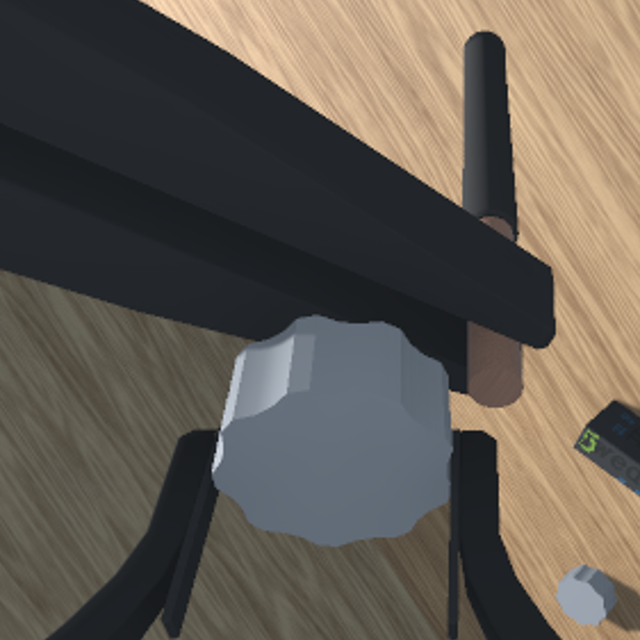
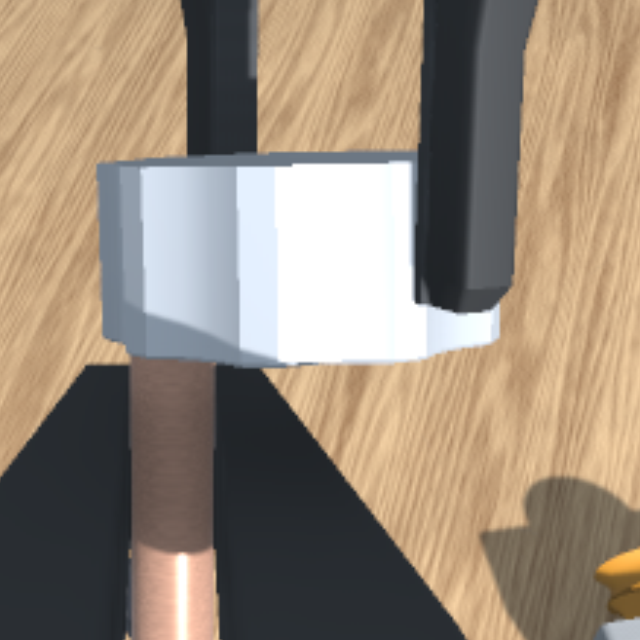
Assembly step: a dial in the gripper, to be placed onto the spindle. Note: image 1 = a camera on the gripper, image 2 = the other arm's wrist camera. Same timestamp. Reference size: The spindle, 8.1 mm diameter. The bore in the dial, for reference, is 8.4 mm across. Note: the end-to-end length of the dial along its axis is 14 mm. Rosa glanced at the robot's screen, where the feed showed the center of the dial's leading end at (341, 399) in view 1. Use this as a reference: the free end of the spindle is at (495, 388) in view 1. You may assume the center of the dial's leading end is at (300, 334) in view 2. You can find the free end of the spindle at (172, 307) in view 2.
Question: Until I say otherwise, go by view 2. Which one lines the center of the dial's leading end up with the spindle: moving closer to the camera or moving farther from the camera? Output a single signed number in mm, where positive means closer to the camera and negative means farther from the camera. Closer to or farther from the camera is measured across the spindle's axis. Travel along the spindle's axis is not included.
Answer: -20
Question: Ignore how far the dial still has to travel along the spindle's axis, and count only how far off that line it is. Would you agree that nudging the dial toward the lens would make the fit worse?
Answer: Yes
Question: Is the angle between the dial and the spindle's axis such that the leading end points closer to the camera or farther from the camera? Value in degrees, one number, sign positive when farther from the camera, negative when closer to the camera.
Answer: -3
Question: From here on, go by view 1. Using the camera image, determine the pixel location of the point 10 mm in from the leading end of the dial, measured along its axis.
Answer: (337, 451)
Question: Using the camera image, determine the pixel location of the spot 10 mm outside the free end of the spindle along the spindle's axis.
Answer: (497, 439)
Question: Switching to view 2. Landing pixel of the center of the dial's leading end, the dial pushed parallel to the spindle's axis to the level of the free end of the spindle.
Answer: (299, 351)
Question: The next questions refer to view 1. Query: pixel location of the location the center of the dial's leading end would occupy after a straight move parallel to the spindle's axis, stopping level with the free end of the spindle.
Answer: (342, 393)
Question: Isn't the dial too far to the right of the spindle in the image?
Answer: No
